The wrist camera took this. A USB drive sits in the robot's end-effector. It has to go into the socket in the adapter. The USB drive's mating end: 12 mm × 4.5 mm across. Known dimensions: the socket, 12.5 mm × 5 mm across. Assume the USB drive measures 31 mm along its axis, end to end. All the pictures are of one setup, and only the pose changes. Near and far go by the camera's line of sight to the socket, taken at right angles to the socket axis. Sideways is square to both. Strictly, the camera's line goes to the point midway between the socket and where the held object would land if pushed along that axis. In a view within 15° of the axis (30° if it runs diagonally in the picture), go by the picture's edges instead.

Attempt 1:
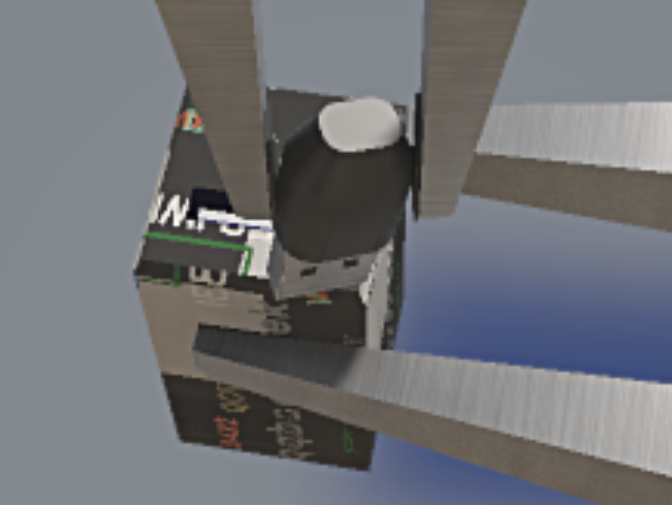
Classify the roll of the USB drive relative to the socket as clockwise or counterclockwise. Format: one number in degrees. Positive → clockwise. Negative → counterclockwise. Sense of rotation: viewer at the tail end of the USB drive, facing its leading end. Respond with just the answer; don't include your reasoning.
-29
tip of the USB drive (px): (316, 276)
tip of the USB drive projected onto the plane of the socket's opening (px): (317, 283)

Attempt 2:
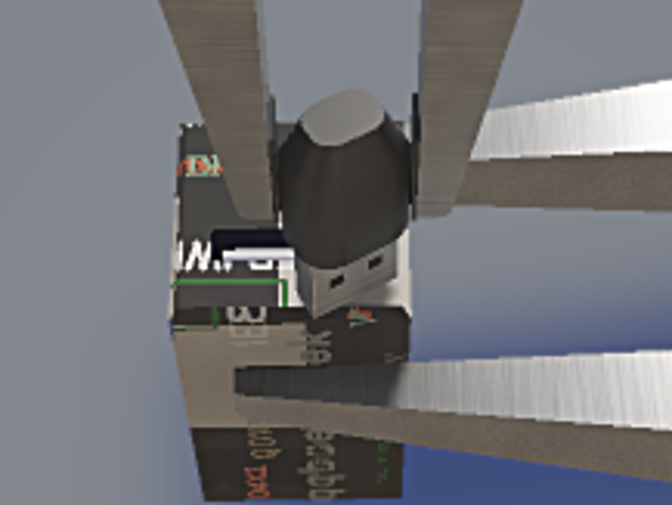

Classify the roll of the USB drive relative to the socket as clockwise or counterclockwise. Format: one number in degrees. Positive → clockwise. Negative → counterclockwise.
-30
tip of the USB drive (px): (347, 286)
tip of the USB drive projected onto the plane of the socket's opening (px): (347, 291)

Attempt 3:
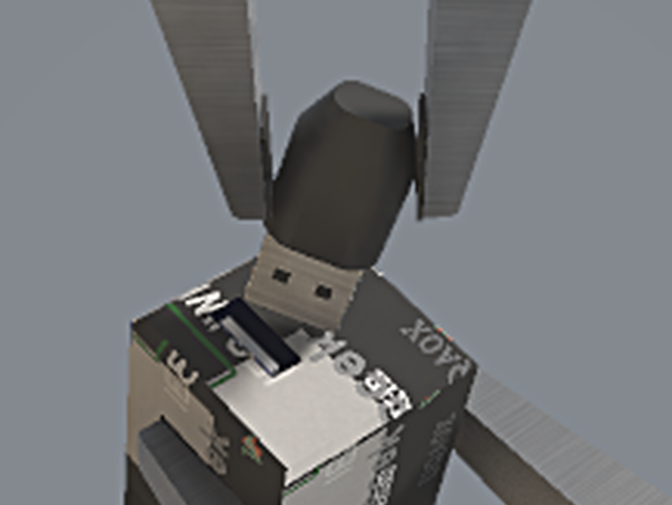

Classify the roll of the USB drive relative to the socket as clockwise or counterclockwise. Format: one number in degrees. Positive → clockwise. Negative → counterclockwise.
-36
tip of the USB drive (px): (292, 306)
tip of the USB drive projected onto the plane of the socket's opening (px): (289, 326)

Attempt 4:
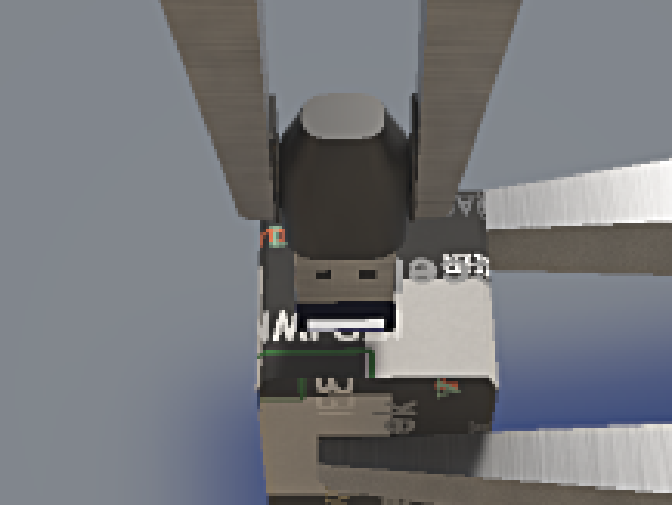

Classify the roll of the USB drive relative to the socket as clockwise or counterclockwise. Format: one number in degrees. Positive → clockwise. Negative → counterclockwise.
0
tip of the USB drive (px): (345, 287)
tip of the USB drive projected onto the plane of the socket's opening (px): (346, 315)

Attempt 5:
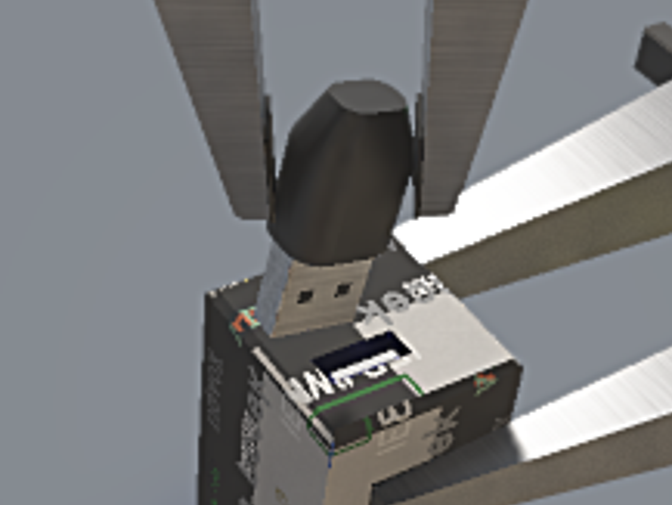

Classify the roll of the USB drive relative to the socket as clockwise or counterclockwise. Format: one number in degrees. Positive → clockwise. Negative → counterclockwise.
1
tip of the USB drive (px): (303, 319)
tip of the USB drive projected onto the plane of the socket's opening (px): (297, 380)

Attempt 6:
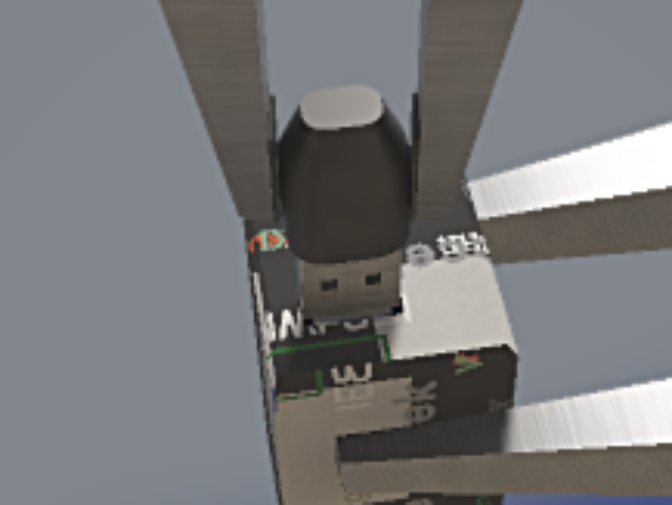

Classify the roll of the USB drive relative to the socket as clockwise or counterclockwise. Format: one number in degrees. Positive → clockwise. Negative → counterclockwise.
0
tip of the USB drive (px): (349, 300)
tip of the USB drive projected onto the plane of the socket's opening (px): (349, 305)

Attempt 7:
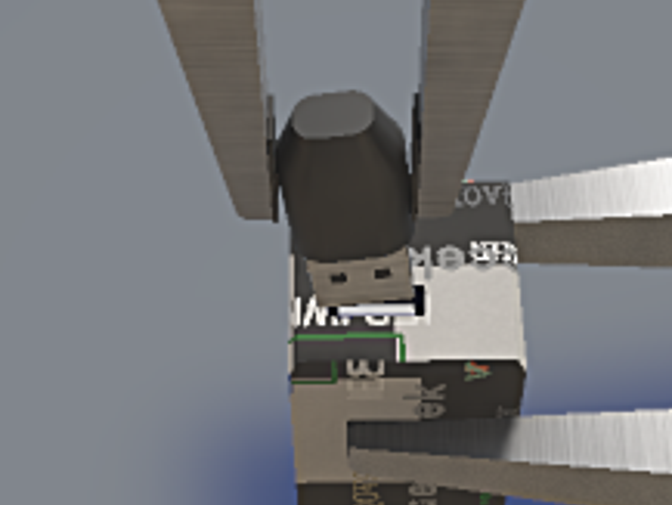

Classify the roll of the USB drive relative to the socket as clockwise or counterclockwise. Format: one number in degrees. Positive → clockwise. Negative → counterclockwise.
-2
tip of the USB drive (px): (364, 289)
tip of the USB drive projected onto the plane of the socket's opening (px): (364, 325)

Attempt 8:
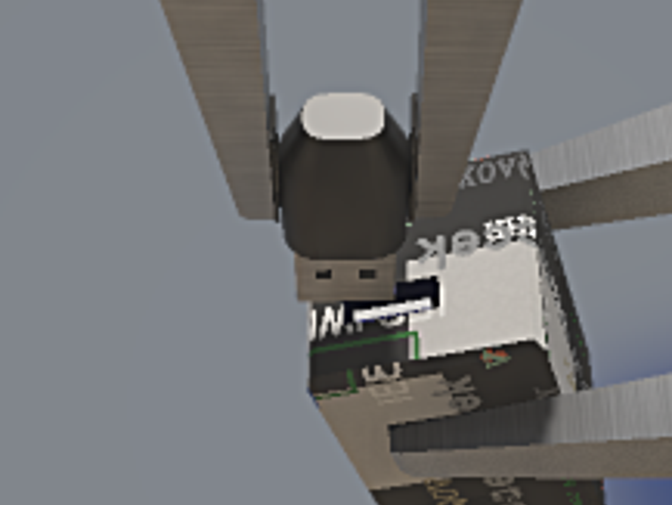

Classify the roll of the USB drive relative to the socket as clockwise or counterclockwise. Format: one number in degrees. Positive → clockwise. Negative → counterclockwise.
0
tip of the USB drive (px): (345, 287)
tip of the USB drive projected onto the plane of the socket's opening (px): (356, 307)
